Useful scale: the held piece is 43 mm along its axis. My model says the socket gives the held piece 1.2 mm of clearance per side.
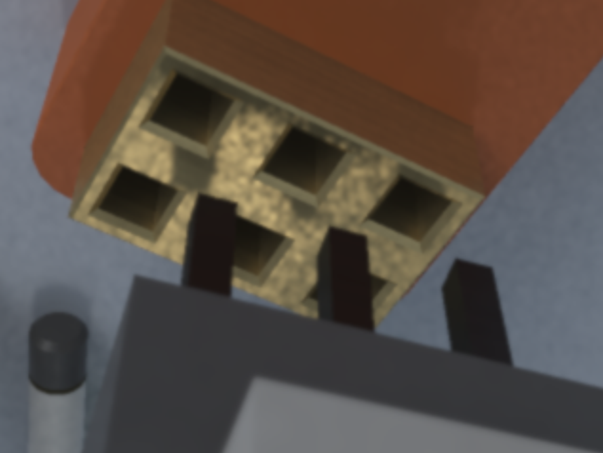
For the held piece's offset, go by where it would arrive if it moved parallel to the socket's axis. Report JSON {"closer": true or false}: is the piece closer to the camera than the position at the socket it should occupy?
{"closer": false}

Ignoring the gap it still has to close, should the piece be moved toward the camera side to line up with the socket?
Yes

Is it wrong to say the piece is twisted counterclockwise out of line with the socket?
No

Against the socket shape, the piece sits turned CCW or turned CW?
CCW

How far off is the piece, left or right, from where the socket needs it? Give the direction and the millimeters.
5 mm right

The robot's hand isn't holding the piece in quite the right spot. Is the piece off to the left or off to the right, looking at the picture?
It's off to the right.

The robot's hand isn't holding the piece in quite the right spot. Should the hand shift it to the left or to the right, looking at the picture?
It should shift it to the left.

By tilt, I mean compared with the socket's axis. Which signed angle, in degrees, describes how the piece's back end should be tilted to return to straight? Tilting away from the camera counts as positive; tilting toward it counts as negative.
+4°

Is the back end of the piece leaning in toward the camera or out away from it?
toward
